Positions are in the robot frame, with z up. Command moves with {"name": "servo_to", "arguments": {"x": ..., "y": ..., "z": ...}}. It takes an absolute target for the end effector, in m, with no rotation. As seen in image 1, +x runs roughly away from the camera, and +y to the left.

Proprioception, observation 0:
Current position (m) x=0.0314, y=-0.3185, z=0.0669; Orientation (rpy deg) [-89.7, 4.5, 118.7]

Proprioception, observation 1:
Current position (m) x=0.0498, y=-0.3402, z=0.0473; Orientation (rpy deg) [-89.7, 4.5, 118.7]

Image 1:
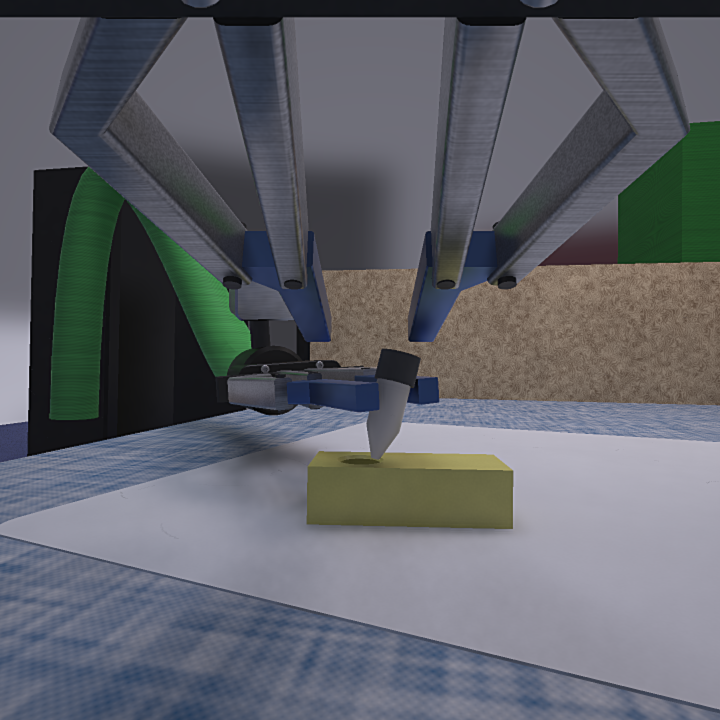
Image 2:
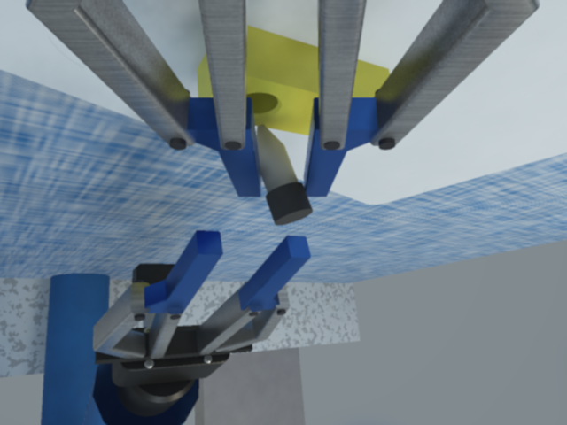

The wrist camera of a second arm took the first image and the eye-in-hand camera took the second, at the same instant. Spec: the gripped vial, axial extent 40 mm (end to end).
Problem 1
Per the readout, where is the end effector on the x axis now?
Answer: 0.0498 m
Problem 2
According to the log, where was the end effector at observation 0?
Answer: x=0.0314, y=-0.3185, z=0.0669
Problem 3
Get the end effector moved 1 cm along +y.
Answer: {"name": "servo_to", "arguments": {"x": 0.0498, "y": -0.3302, "z": 0.0473}}
